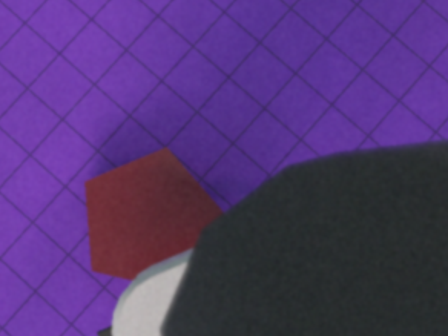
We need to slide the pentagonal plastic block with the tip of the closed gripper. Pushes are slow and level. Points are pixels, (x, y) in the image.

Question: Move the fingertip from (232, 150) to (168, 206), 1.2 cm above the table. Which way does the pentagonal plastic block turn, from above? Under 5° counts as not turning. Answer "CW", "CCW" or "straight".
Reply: straight
